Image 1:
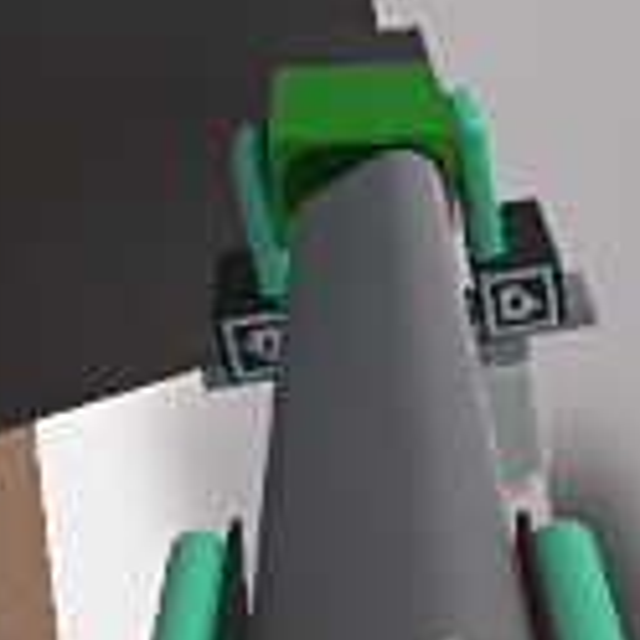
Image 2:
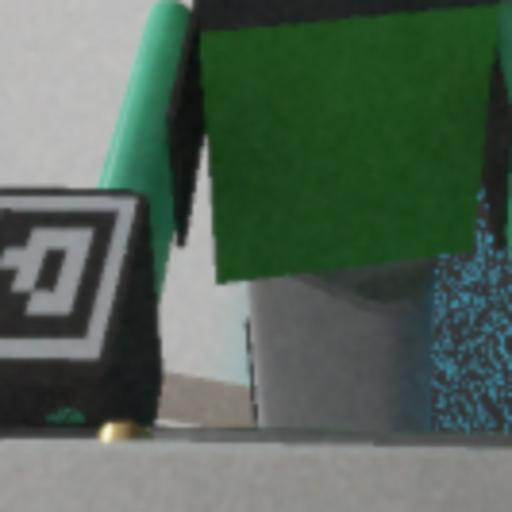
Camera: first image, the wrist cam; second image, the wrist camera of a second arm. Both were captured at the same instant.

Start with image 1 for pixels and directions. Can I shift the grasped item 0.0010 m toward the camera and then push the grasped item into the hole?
Not yet. Roll the grasped item 31° clockwise, as seen from its tail end. Then make that move, and guide it straight in.
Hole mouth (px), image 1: (363, 187)
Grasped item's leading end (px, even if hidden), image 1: (365, 207)
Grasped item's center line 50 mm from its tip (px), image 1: (371, 351)
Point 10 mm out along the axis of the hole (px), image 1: (366, 209)
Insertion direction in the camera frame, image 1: [-0.02, -0.28, 0.96]
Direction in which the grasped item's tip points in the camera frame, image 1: [0.01, -0.28, 0.96]
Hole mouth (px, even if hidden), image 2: (335, 195)
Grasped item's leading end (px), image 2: (336, 232)
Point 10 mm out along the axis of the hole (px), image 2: (335, 239)
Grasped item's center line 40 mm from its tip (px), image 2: (340, 389)
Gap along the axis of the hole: 0.0069 m
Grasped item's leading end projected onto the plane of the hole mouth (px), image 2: (336, 202)
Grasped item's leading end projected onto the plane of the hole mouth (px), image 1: (364, 192)

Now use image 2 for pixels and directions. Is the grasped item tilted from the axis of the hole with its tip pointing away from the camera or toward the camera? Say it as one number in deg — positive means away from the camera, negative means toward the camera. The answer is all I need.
0
